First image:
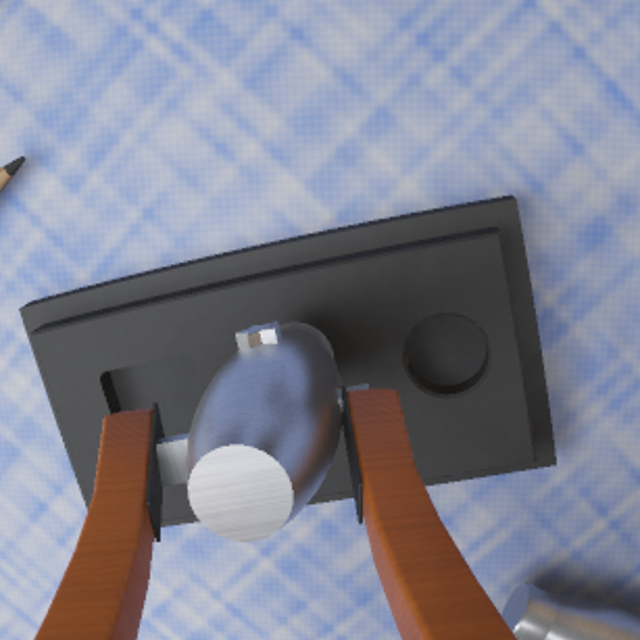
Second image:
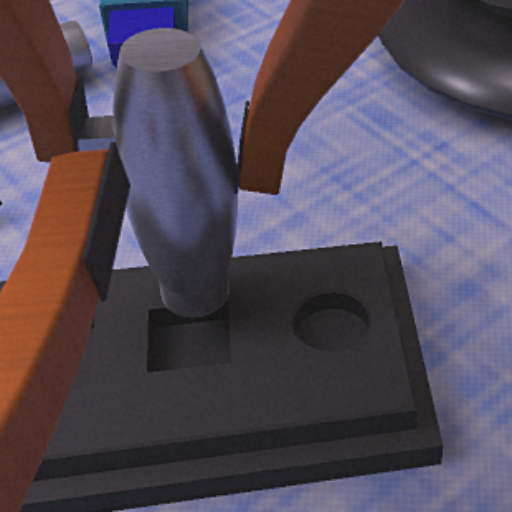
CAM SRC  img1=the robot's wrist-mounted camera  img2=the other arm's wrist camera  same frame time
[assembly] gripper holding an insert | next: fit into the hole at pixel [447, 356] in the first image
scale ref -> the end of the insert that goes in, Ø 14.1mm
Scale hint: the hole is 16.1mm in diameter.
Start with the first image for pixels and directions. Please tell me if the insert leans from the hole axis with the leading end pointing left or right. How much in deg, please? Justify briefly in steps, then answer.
Leading end at (296, 357)
50 mm back along its center line: (254, 460)
If it were straight, that would be at (247, 467)
The difference has a component of 5.5 px right
At about 7.34 px/mm, that's 5.5 / 7.34 = 0.7 mm
Its back end leans asin(0.7 / 50) = 1° that way, so its leading end points left
Final answer: 1° left

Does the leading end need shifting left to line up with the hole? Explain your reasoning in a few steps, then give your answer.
Leading end at (296, 357), hole at (447, 356)
Gap along the axis ≈ 5.4 mm
Pushed straight in, it lands at (300, 349)
Its miss has a component of 146.5 px left
Scale that way ≈ 5.19 px/mm
Offset = 146.5 / 5.19 = 28.2 mm
Final answer: no
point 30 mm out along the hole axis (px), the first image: (452, 411)
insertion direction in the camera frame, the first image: [0.13, -0.41, 0.90]
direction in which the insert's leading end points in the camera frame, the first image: [0.11, -0.39, 0.91]
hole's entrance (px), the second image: (331, 318)
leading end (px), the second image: (196, 293)
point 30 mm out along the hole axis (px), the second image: (327, 218)
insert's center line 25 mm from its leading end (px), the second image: (183, 205)
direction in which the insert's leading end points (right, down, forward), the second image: [-0.06, 0.74, 0.67]
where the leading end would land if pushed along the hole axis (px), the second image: (199, 310)

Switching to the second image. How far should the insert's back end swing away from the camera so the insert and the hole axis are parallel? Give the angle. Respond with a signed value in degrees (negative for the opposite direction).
-1

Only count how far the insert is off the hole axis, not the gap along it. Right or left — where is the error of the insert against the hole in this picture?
Left

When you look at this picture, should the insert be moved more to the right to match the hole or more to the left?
right
